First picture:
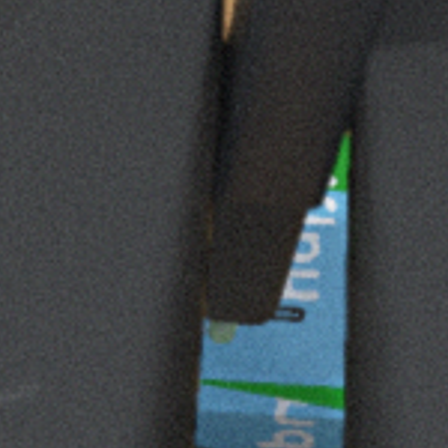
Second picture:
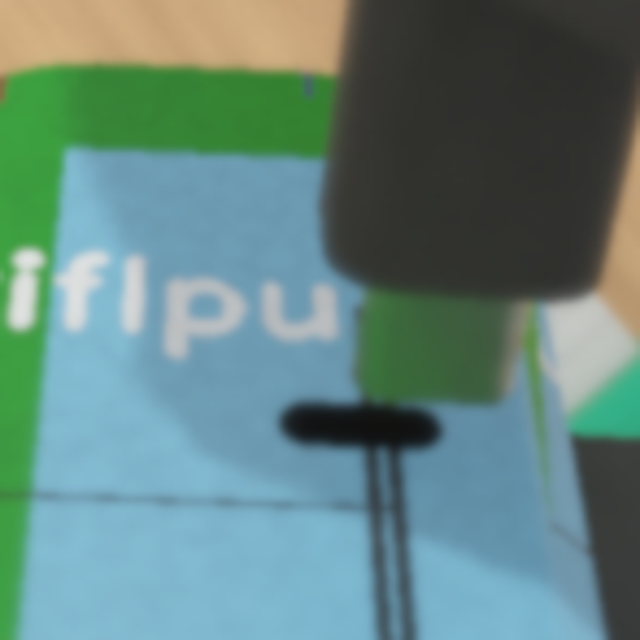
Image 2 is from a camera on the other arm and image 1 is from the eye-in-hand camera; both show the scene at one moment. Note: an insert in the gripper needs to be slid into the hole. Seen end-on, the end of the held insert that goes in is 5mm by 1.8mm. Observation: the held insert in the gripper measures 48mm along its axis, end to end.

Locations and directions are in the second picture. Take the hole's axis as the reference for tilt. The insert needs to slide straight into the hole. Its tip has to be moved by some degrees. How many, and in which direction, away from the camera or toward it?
8 degrees, away from the camera.

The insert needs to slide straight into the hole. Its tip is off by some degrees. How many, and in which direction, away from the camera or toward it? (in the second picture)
8 degrees, toward the camera.

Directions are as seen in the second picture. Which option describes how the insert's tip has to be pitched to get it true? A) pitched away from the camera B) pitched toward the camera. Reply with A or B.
A

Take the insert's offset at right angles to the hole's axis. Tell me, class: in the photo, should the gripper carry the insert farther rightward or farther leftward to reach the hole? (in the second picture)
It should carry it farther leftward.
